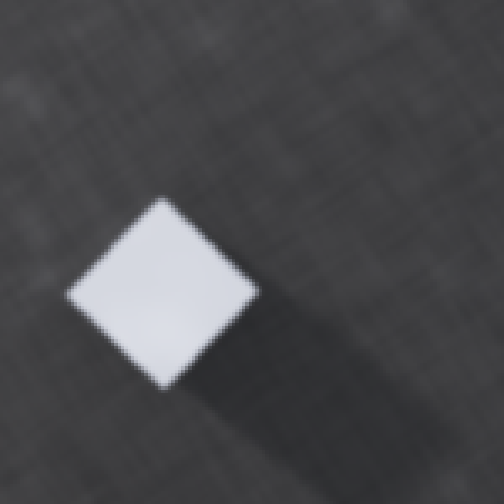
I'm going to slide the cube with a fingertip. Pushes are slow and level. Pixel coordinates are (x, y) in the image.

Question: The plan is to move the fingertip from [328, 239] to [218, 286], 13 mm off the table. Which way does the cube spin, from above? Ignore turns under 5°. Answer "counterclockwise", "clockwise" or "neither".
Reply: clockwise
